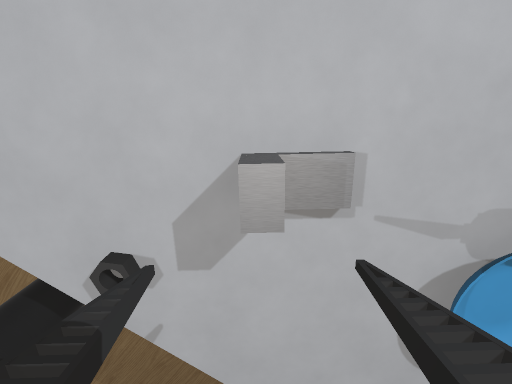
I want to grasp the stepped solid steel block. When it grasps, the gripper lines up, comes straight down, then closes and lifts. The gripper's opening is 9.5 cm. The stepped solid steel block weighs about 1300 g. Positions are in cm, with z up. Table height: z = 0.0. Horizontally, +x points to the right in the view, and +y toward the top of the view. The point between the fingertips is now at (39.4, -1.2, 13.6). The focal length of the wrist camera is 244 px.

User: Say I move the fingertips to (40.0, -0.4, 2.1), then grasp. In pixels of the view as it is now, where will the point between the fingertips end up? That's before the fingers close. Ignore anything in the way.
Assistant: (260, 188)

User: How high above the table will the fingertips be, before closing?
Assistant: 2.1 cm

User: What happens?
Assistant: It's held firmly, and lifts cleanly.
